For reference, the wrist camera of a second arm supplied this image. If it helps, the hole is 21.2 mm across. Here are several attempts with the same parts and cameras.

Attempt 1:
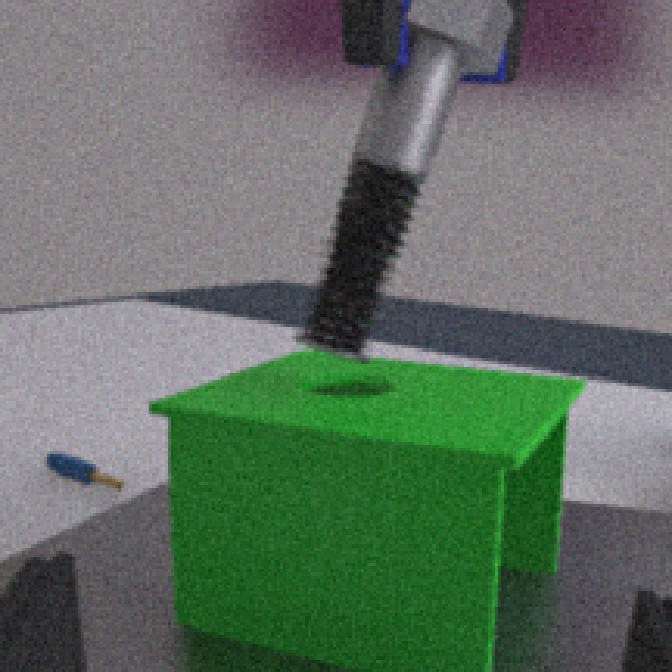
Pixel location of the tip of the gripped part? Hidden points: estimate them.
(330, 352)

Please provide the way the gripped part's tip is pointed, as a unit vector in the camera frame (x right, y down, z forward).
[-0.30, 0.95, -0.01]

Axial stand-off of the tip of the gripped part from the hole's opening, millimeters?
8.5 mm

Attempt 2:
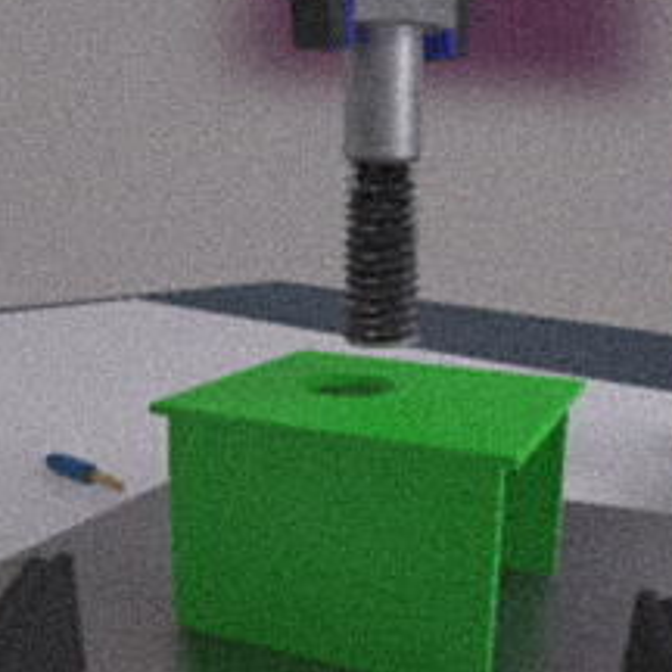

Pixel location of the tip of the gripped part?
(381, 341)

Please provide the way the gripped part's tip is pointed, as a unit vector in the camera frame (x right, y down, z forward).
[-0.01, 0.98, 0.18]

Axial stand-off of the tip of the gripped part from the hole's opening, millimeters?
9.3 mm

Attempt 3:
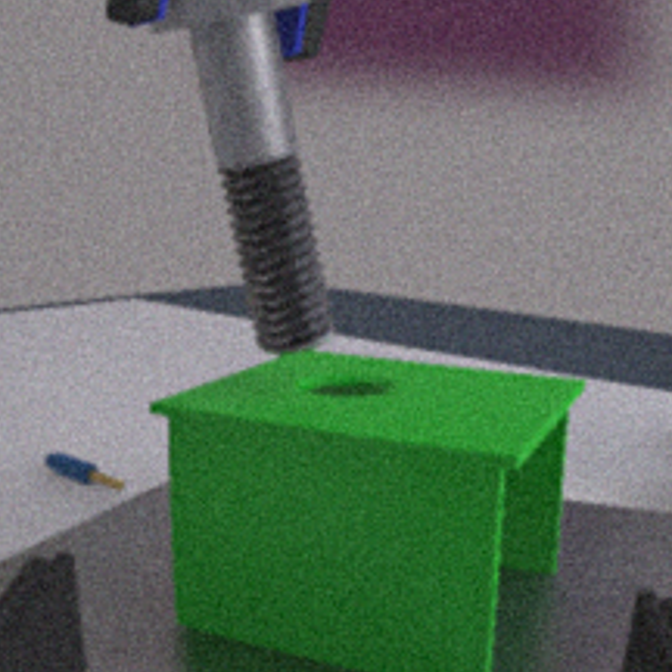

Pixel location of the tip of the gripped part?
(296, 339)

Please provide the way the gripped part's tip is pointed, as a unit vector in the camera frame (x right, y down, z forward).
[0.15, 0.92, 0.36]

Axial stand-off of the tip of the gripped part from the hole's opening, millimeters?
10.7 mm

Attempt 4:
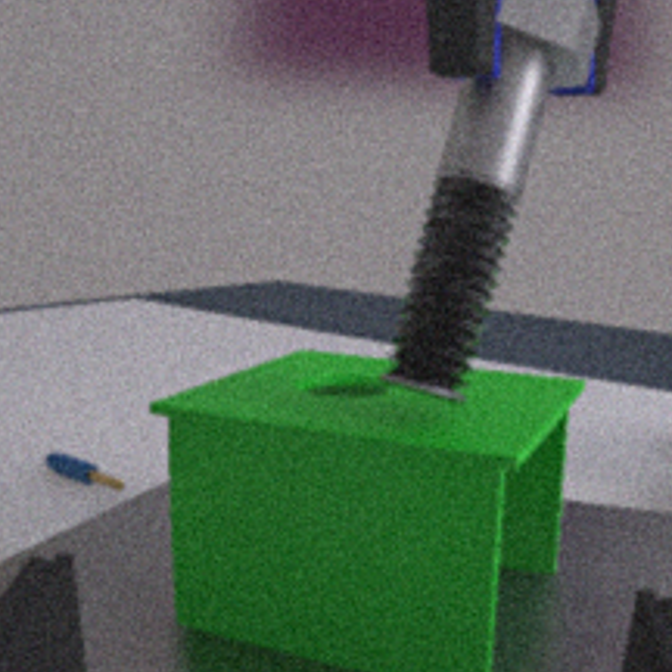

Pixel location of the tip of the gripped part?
(421, 392)

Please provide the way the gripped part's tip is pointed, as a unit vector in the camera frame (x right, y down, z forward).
[-0.27, 0.96, -0.11]

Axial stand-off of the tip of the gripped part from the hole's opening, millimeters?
5.6 mm

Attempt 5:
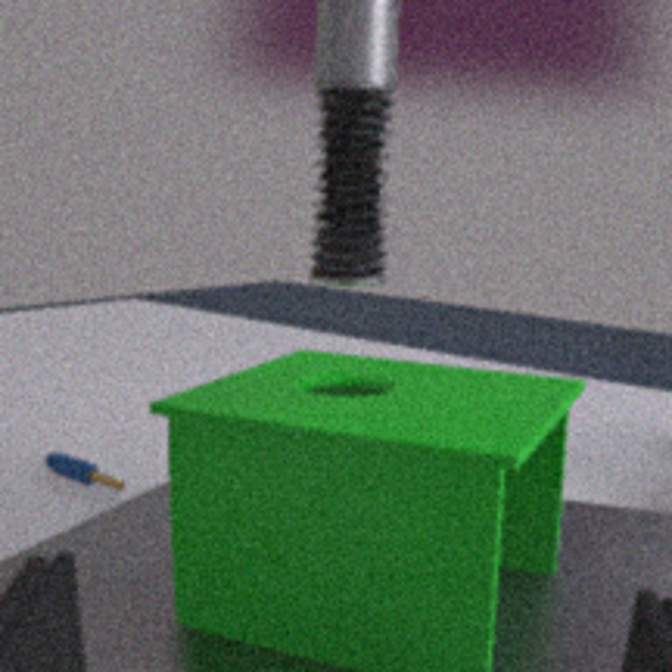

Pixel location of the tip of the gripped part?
(348, 281)

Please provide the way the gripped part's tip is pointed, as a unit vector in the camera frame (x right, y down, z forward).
[-0.04, 0.99, 0.15]

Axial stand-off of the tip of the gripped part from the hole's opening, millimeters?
25.4 mm

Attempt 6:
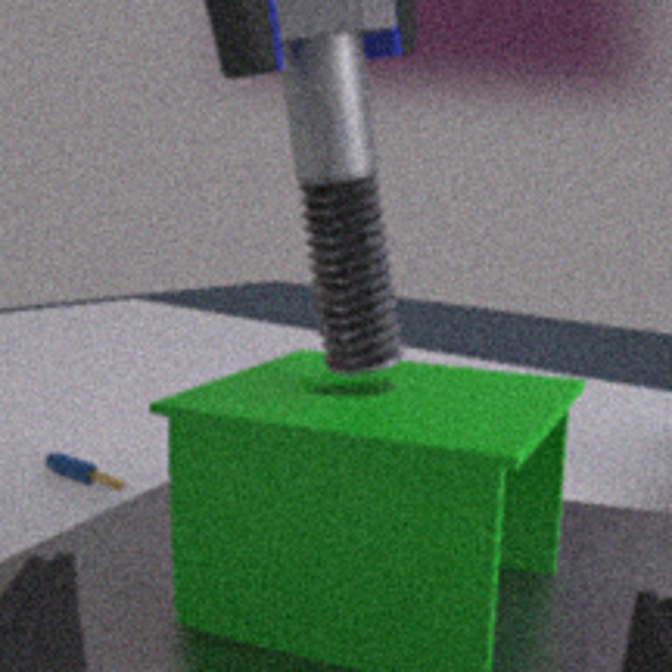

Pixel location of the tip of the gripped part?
(364, 362)

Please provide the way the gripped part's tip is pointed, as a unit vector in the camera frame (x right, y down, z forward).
[0.12, 0.96, 0.27]

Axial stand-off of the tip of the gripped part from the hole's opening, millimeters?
5.6 mm

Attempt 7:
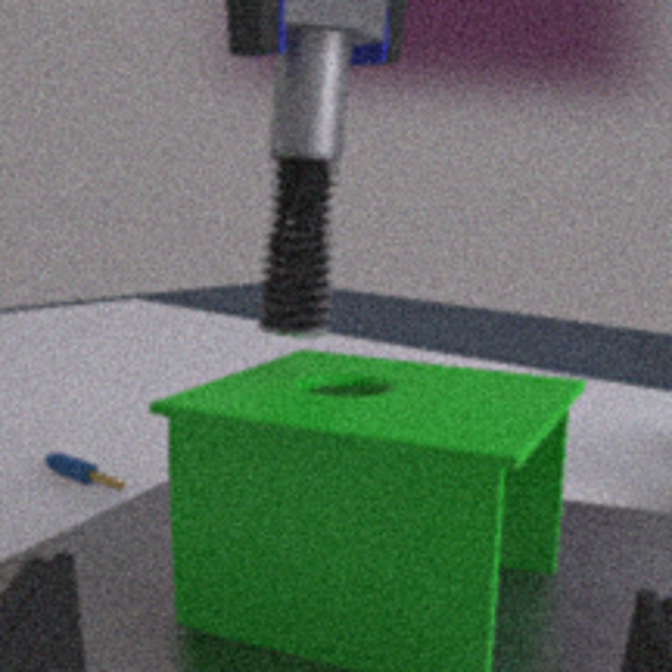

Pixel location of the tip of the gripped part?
(293, 331)

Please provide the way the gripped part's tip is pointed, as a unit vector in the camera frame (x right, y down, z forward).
[-0.08, 0.99, 0.12]

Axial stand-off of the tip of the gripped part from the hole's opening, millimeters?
9.3 mm

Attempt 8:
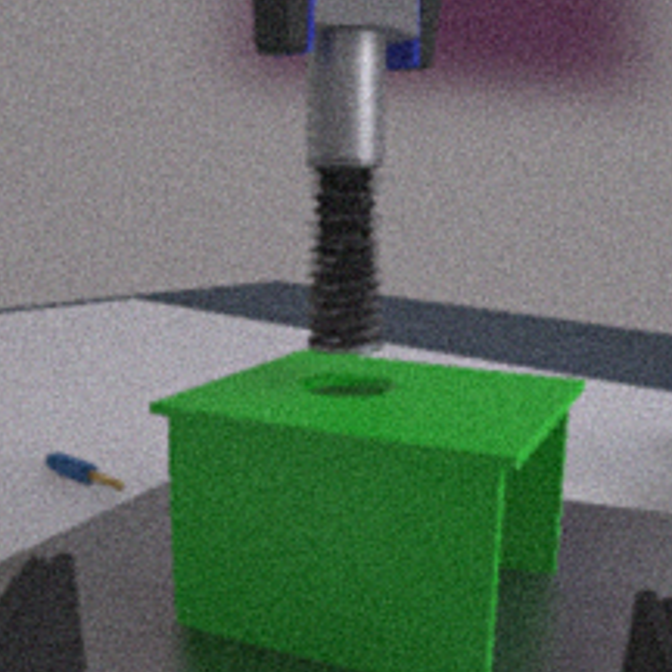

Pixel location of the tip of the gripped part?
(345, 348)

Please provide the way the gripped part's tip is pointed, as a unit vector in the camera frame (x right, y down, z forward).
[-0.01, 0.99, 0.12]

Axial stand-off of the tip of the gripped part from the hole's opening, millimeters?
7.5 mm
